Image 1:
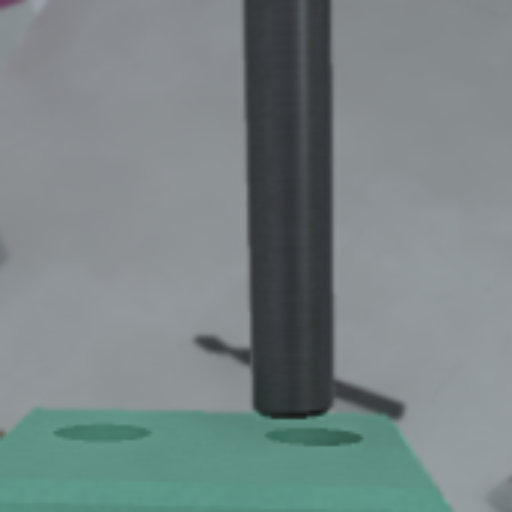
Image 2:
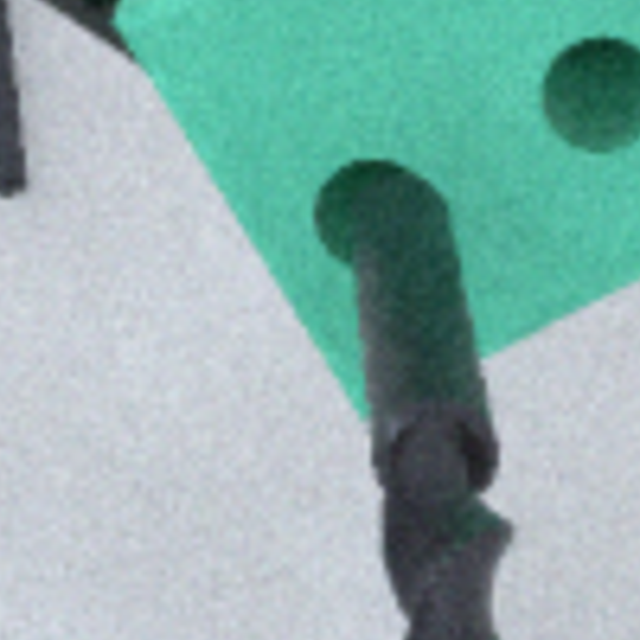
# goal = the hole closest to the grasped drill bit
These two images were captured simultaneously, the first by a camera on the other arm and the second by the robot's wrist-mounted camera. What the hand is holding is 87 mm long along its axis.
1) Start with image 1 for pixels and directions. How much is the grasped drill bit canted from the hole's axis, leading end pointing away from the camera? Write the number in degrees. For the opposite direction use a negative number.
-1

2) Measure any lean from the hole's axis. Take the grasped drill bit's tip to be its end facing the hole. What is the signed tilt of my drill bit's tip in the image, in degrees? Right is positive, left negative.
3°

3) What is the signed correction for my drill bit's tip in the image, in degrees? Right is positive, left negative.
-3°

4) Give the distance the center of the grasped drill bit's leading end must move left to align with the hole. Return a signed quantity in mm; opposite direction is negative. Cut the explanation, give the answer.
-2

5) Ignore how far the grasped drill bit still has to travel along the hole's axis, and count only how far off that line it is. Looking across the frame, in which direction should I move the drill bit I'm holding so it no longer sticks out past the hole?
To the right.

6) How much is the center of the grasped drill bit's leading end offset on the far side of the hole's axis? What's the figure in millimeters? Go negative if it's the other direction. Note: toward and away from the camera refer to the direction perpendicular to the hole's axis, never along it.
0

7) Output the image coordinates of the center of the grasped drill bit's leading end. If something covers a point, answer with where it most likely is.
(293, 414)

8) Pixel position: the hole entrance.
(313, 436)

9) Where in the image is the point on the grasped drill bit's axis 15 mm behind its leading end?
(290, 221)

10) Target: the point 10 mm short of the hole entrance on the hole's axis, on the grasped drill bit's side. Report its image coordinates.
(318, 310)

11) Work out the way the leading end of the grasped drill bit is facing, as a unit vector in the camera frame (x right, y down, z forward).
[0.04, 0.97, 0.25]

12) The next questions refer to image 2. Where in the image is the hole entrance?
(373, 215)

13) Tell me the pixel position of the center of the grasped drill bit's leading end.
(398, 217)

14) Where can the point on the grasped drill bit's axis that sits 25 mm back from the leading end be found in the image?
(421, 360)

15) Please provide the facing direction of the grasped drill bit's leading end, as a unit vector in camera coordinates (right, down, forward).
[-0.08, -0.34, 0.94]

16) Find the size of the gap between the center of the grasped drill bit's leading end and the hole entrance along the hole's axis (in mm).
2

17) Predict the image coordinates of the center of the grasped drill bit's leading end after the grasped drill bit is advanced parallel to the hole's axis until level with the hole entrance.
(398, 208)

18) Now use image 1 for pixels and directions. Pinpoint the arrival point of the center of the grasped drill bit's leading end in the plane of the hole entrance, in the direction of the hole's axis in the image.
(292, 435)
